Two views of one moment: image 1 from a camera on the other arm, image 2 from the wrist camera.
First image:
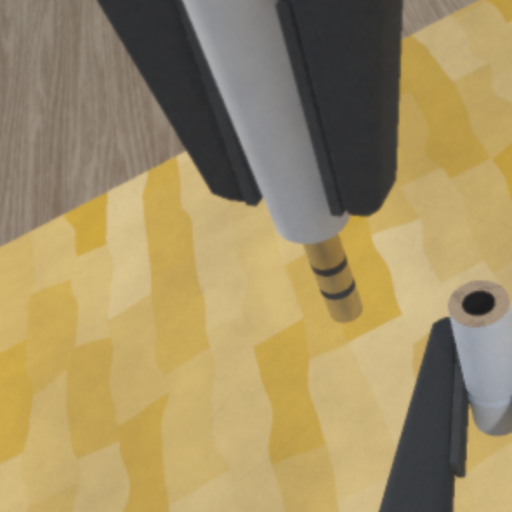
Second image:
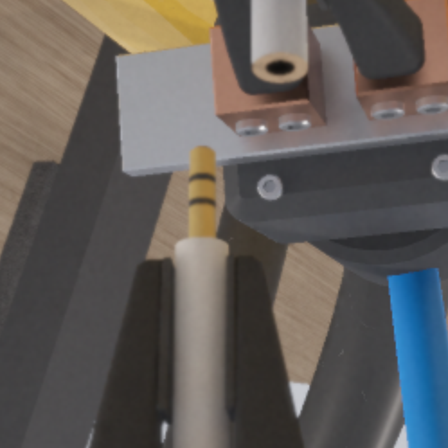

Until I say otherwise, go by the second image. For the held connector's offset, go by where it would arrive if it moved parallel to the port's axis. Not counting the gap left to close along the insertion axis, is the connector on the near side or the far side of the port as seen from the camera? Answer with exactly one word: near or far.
far
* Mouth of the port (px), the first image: [478, 303]
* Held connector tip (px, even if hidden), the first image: [347, 313]
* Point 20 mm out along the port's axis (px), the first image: [454, 172]
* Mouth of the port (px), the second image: [280, 67]
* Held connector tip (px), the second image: [202, 149]
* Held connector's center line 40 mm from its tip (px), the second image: [201, 446]
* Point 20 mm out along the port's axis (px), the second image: [283, 211]
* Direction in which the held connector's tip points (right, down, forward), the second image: [-0.04, -0.95, 0.32]
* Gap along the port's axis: 6.7 mm
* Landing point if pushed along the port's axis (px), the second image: [203, 105]
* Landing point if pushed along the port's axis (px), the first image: [361, 352]
